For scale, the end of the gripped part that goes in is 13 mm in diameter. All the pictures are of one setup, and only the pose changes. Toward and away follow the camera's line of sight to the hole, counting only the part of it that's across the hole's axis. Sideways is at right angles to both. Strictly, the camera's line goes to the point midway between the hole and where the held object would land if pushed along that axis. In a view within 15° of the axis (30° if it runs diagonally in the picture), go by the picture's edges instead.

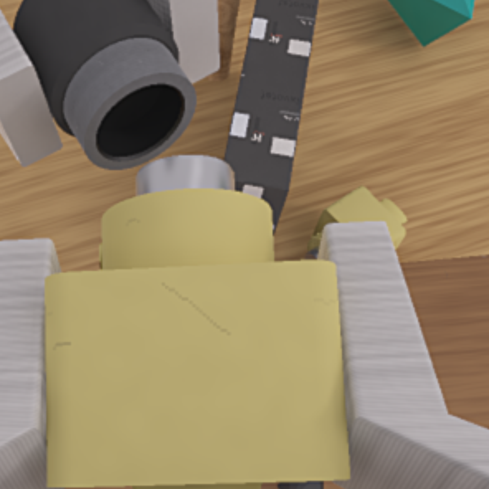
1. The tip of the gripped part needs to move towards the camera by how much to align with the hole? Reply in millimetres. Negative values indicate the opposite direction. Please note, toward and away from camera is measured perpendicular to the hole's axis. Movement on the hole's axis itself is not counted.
-5
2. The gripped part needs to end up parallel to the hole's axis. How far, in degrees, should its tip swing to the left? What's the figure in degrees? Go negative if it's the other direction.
28
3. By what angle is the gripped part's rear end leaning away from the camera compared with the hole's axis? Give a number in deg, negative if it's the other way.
7
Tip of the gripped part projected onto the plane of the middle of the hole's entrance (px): (137, 100)
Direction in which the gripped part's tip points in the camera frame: [-0.03, -0.99, 0.14]

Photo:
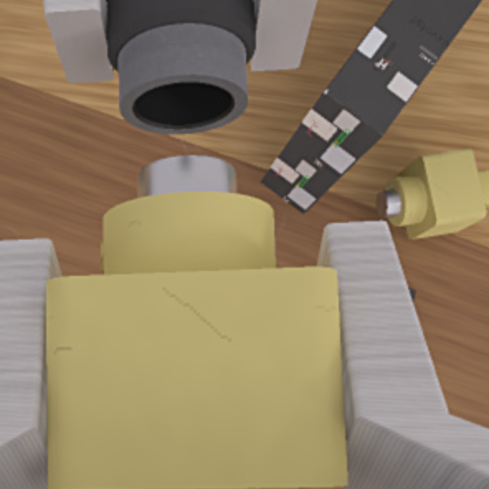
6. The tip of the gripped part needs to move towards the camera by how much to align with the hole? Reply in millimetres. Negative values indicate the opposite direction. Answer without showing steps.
-6
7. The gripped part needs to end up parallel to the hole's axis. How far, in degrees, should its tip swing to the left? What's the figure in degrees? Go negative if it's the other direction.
0
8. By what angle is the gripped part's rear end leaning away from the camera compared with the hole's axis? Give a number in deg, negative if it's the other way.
1
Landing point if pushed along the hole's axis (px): (182, 85)
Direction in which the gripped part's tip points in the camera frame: [-0.02, -0.99, 0.11]

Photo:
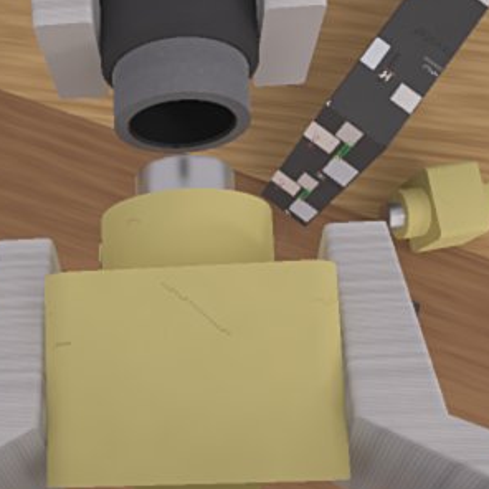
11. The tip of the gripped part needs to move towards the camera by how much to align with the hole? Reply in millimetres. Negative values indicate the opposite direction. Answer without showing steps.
0
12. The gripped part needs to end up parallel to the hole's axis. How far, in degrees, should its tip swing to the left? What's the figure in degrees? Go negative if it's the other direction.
0
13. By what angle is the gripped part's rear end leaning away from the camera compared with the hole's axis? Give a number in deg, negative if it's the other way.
0
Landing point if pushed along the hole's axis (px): (182, 125)
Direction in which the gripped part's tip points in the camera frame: [-0.03, -0.99, 0.14]

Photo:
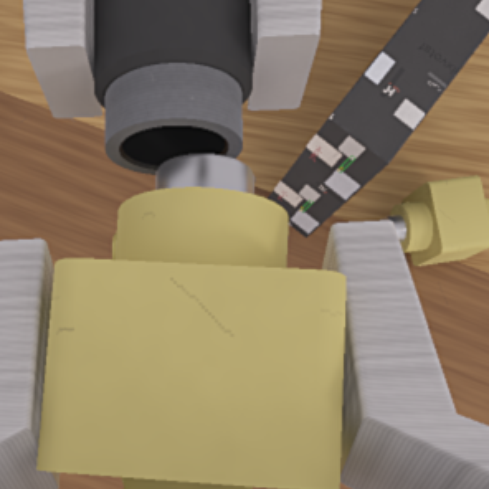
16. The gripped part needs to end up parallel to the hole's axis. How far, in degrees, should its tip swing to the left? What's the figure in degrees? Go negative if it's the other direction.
4
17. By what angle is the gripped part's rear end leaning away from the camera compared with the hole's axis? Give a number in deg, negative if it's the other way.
0
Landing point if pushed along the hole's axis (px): (204, 149)
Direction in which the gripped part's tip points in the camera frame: [0.07, -0.99, 0.14]

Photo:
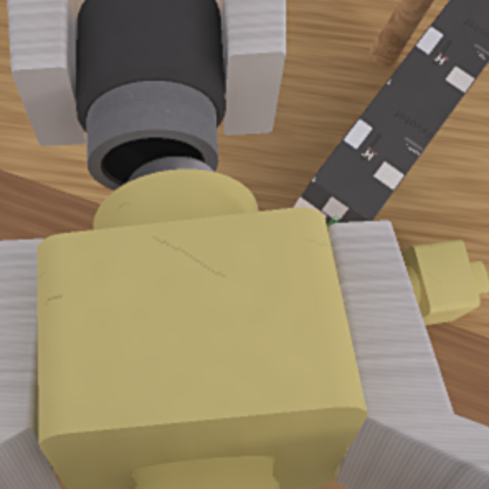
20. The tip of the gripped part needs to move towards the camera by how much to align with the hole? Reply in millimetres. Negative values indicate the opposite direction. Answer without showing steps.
0
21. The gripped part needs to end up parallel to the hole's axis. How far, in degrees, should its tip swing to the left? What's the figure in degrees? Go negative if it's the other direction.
-3
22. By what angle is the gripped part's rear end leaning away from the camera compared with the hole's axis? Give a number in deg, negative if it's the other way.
-11
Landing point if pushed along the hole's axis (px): (170, 164)
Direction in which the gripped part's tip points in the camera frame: [-0.07, -0.90, 0.43]

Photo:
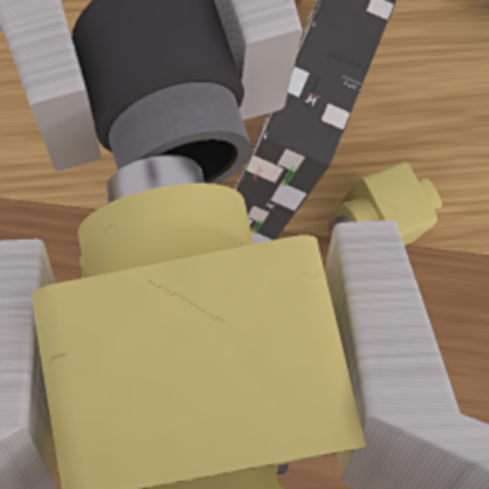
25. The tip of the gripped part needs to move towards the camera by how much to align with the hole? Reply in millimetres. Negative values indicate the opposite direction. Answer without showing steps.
-3
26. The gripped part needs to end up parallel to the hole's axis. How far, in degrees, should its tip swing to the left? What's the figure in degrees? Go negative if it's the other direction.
5
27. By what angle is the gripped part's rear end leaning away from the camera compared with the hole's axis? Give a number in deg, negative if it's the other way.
1
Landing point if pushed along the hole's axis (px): (150, 170)
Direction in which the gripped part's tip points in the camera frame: [-0.18, -0.97, 0.19]

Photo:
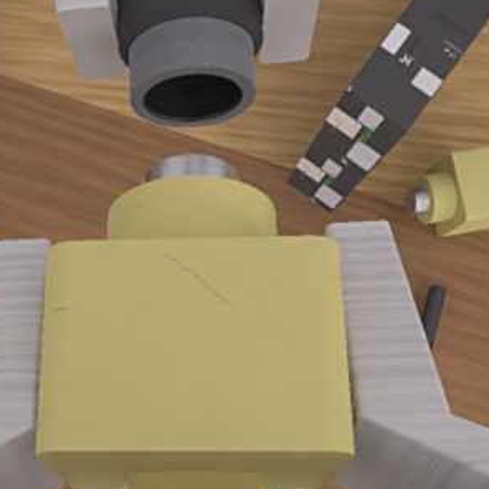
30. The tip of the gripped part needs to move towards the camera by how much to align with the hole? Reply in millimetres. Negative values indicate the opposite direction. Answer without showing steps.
-6
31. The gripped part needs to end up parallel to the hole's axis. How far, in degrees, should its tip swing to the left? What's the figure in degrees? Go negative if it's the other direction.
2
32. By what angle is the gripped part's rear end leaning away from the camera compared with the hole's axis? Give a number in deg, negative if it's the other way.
-10
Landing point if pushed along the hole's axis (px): (186, 80)
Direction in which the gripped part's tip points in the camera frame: [0.02, -0.95, 0.31]

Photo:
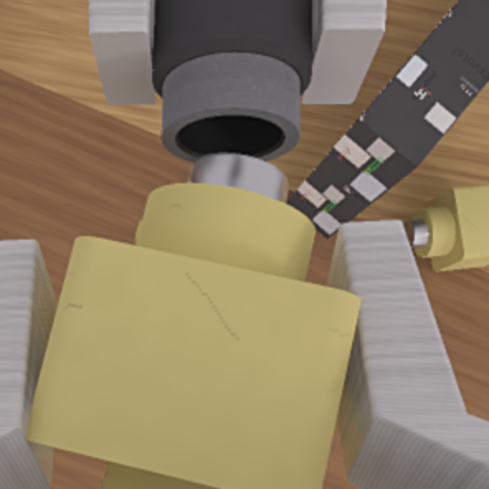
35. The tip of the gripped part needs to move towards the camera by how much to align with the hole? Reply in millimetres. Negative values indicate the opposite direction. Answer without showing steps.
0
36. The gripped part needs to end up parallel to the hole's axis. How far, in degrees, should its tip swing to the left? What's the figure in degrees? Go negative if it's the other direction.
12
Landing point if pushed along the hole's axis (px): (241, 138)
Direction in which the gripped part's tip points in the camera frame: [0.24, -0.96, 0.12]
